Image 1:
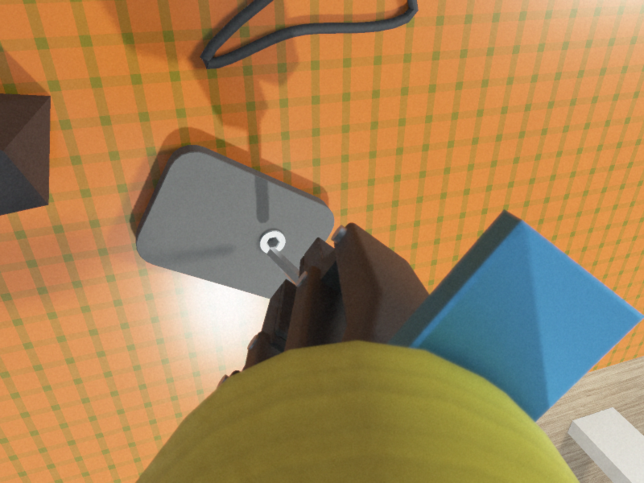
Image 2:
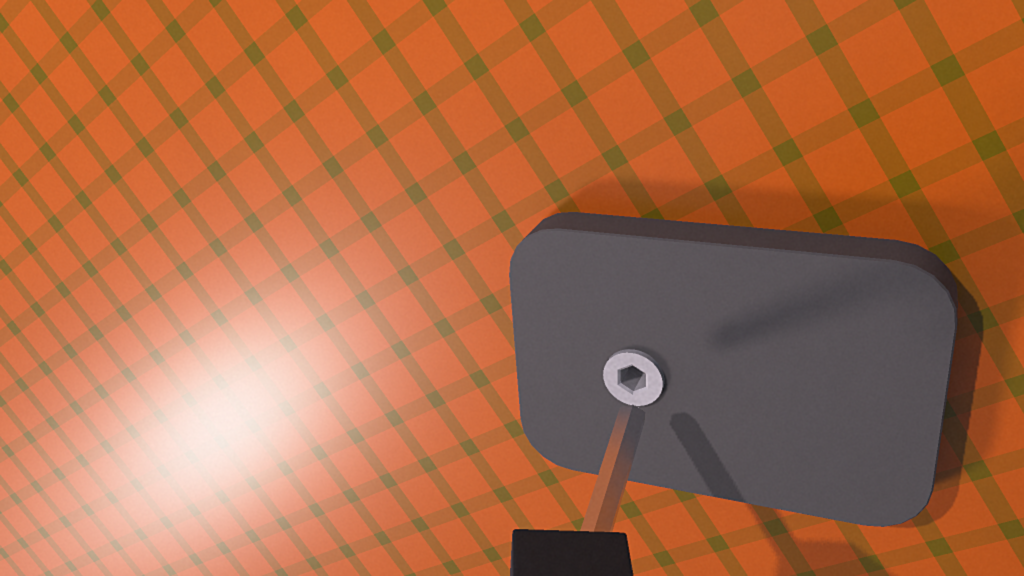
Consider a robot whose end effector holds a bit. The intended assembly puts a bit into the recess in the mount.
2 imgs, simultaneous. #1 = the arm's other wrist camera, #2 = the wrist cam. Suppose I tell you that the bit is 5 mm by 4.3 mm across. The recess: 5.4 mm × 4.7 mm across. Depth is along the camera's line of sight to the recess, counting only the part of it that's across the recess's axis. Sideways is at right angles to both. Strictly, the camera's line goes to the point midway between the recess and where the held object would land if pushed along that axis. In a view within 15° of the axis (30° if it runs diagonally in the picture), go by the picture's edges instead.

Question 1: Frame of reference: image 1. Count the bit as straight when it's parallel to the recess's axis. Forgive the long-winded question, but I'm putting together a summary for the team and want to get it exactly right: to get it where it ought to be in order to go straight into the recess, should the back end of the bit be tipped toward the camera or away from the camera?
Away
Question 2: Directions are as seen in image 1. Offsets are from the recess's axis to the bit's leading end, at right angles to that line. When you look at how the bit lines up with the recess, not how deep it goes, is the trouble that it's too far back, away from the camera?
No
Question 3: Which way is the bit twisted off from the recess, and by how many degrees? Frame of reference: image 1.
Clockwise, 7°
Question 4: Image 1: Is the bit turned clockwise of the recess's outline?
Yes.
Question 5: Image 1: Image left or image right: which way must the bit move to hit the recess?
Image right
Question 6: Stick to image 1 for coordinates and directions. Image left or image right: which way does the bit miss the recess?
Image left
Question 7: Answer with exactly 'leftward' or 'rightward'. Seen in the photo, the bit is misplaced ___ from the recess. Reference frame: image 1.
leftward
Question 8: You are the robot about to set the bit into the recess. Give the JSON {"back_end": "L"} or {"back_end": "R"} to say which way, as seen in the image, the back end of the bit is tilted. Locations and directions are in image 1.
{"back_end": "R"}
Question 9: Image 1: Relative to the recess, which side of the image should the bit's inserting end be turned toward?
Right
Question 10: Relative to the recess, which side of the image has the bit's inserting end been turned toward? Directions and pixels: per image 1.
Left
